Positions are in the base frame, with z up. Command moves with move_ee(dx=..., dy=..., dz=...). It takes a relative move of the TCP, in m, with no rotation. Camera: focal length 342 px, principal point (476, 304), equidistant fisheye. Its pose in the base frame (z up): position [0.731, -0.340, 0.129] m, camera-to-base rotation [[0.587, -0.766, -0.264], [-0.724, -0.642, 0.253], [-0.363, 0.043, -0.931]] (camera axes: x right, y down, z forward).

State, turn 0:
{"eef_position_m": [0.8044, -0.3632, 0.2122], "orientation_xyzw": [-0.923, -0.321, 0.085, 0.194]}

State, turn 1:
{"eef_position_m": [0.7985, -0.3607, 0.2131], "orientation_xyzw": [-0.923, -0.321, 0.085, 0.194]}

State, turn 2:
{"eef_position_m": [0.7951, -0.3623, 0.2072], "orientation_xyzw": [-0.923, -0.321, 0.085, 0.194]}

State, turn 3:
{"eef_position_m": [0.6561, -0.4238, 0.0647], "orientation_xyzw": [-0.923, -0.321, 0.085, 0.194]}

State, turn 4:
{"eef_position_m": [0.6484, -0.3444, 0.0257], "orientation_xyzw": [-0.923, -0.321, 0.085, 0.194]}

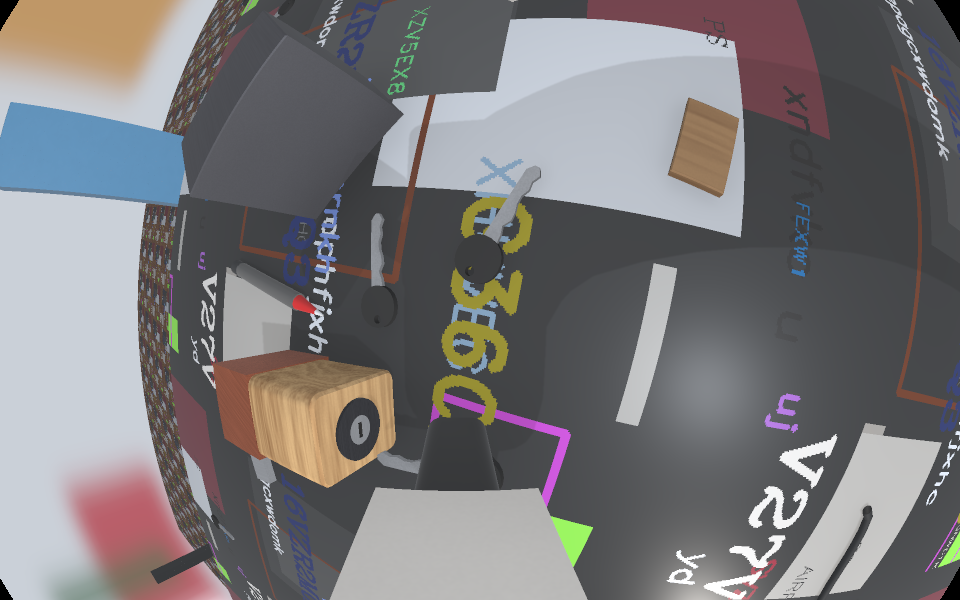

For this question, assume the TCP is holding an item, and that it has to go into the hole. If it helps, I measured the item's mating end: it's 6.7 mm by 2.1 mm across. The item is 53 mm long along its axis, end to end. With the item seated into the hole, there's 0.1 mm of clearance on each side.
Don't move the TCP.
move_ee(dx=0.0000, dy=0.0000, dz=0.0000)
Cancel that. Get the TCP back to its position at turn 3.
move_ee(dx=0.0077, dy=-0.0794, dz=0.0390)
